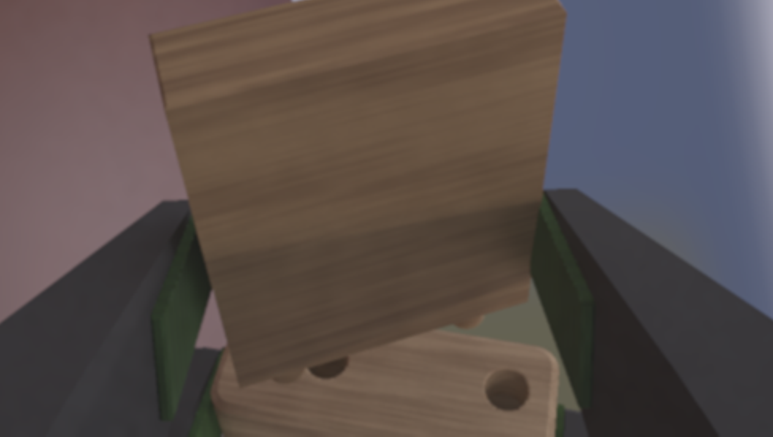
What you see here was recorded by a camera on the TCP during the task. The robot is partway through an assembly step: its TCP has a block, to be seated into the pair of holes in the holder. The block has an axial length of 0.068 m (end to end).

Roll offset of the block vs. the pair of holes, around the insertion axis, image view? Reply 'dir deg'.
ccw 29
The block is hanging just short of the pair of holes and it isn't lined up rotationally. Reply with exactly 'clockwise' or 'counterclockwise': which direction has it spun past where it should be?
counterclockwise
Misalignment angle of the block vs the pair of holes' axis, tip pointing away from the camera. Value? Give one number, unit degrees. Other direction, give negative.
0
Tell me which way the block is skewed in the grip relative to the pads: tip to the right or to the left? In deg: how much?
1° right
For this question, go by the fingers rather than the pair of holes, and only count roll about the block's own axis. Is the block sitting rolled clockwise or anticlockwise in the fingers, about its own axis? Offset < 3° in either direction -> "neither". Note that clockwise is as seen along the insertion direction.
Anticlockwise
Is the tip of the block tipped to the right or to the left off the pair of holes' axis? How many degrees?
0°
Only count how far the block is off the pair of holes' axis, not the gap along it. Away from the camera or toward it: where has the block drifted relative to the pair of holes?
Away from it
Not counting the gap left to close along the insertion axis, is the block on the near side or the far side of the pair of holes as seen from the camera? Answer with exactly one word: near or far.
far
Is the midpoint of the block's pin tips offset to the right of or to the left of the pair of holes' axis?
Left
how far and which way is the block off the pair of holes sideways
5.7 mm left
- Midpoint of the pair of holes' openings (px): [415, 373]
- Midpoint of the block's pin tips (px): [377, 340]
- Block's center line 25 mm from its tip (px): [371, 248]
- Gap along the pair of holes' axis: 7.5 mm
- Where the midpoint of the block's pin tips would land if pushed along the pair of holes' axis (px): [379, 364]
